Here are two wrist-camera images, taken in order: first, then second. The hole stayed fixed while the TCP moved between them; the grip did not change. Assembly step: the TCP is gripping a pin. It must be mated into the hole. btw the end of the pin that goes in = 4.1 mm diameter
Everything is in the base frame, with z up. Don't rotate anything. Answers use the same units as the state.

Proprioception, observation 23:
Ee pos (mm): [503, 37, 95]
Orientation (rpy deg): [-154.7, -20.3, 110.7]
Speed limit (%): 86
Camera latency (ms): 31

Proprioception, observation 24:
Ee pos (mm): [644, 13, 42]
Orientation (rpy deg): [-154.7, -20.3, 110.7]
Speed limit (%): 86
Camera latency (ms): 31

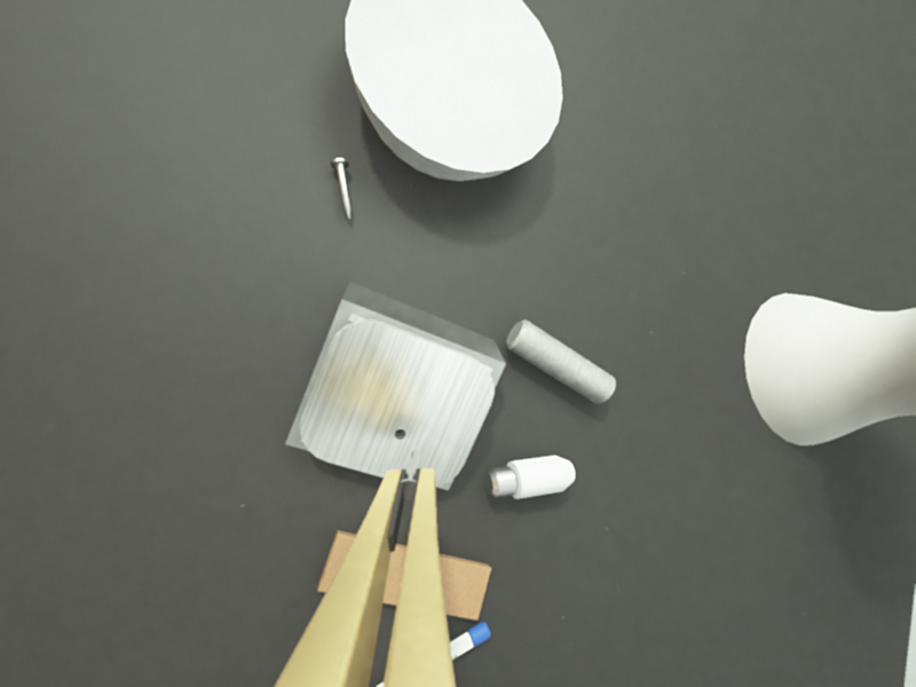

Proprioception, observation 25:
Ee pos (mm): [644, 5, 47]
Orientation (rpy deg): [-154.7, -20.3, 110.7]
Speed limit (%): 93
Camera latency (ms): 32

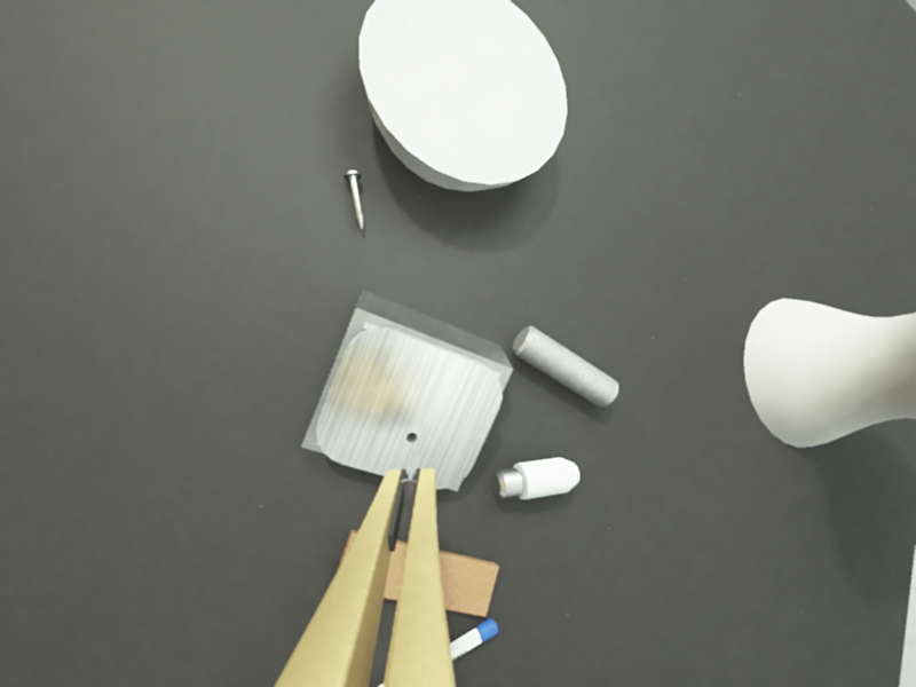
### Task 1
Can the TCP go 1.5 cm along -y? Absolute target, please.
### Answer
[644, -10, 47]
